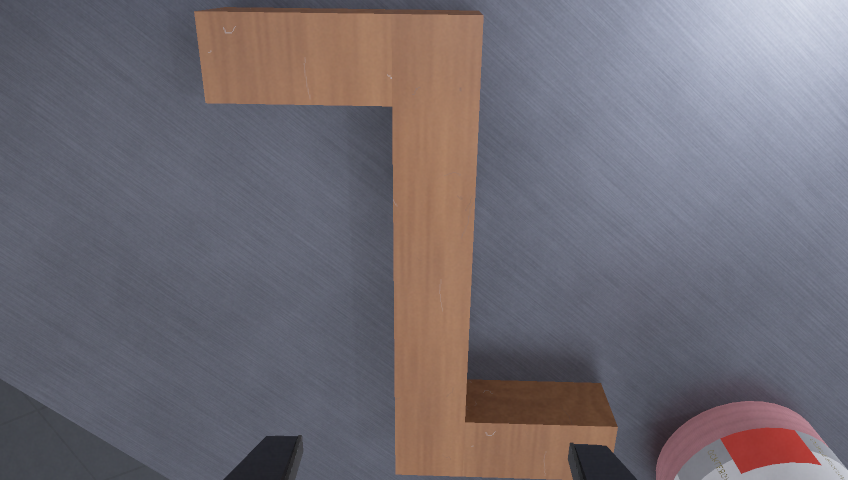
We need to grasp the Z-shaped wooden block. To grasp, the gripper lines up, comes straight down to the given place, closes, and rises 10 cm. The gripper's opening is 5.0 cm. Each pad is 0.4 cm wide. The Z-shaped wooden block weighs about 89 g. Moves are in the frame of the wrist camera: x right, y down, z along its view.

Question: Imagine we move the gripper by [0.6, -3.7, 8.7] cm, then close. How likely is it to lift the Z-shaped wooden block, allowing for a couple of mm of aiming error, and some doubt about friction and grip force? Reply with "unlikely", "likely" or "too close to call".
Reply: likely

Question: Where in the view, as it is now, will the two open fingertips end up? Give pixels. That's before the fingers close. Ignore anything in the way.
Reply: [372, 244] and [524, 247]
